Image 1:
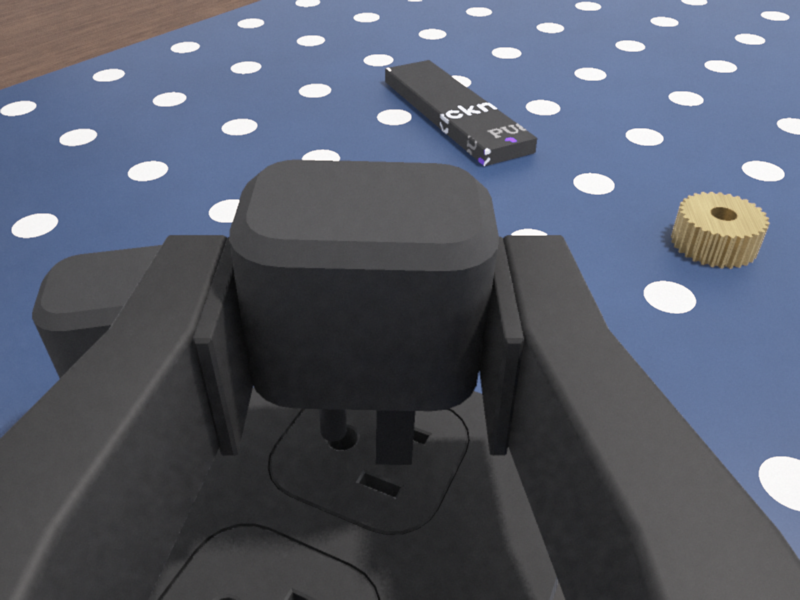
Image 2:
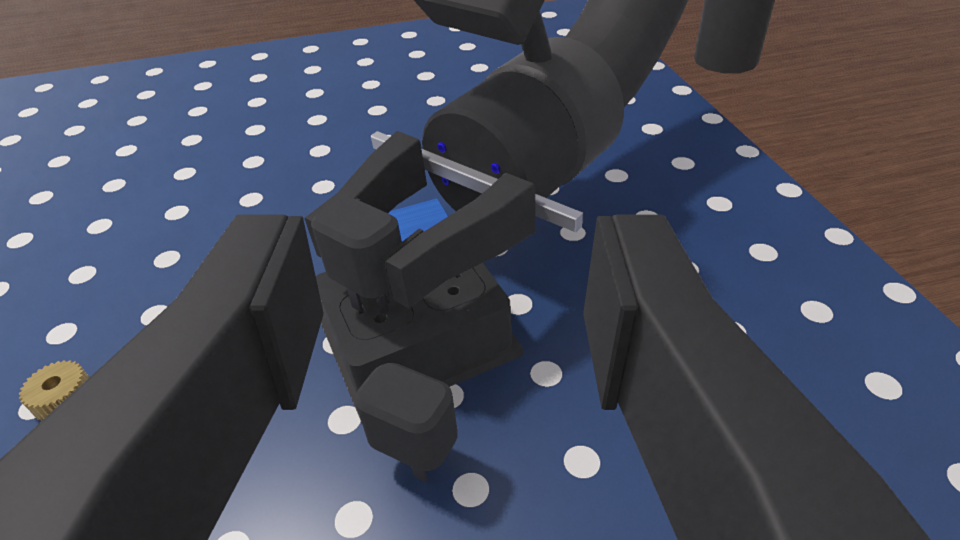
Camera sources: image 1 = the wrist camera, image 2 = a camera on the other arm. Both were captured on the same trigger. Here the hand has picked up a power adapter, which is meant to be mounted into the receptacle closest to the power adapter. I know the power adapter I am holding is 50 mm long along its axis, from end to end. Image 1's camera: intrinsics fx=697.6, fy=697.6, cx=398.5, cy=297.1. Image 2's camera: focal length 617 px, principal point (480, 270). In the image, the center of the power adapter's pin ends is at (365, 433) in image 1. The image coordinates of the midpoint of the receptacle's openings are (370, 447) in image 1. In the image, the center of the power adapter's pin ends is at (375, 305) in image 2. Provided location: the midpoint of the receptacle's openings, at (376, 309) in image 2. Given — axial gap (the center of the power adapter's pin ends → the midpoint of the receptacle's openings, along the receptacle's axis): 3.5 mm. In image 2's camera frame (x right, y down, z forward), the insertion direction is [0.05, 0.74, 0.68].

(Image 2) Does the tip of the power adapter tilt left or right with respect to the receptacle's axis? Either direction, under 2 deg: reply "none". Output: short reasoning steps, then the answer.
Tip at (375, 305)
50 mm back along its center line: (353, 218)
If it were straight, that would be at (355, 221)
The difference has a component of 1.4 px left
At about 2.47 px/mm, that's 1.4 / 2.47 = 0.6 mm
Its top leans asin(0.6 / 50) = 1° that way, so its tip points right
Final answer: none
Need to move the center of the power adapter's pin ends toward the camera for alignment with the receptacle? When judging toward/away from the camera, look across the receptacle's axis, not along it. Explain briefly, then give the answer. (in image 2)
Image 2: tip at (375, 305), receptacle at (376, 309)
Image 1: tip at (365, 433), receptacle at (370, 447)
Let g be the gap along the axis, d the offset away from image 2's camera, and s the offset to the right in image 2
s ≈ 0.0 mm
In image 2 it looks 1.9 mm out along the axis: 0.71 g + 0.7 d = 1.9
In image 1 it looks 2.6 mm out along the axis: 0.62 g - 0.5 d - 0.61 s = 2.6
Solving: g = 3.5 mm, d = -0.8 mm
Final answer: No
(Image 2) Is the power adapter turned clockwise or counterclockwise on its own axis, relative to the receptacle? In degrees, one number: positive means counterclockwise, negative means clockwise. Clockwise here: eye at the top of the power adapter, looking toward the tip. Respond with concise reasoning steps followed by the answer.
Across its tip, its midline runs from (364, 314) to (386, 297)
Matched to the receptacle, that would run from (360, 311) to (389, 300)
So it's rolled about 25° counterclockwise
Final answer: +25
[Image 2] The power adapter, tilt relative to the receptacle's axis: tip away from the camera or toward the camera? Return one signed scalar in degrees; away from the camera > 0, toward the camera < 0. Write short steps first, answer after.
If it were straight, the power adapter would be seen about 46° from end-on
It's seen about 48° from end-on
Its top leans 48 - 46 = 2° away from the camera, so its tip points toward the camera
Final answer: -2
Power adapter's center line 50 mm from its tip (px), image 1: (366, 200)
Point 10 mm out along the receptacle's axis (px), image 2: (372, 294)
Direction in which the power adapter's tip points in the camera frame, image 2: [0.07, 0.76, 0.65]
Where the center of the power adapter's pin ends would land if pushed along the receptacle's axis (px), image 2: (376, 311)
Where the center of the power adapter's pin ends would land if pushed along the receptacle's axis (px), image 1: (366, 445)
